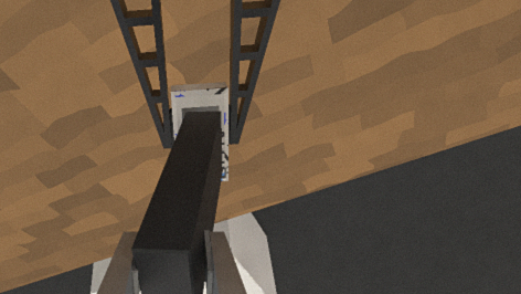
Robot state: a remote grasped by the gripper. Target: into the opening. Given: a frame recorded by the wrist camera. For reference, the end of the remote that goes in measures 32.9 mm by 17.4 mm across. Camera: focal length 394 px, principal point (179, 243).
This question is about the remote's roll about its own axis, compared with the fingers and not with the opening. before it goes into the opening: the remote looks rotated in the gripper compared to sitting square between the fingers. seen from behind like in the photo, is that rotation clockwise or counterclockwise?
counterclockwise

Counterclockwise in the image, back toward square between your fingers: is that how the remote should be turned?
No

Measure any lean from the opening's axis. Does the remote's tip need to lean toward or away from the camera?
It needs to lean away from the camera.

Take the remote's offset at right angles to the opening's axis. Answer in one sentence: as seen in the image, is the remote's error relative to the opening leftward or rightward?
Its error is rightward.

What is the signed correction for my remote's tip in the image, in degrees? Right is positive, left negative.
-10°

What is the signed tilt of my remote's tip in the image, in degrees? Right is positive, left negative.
10°
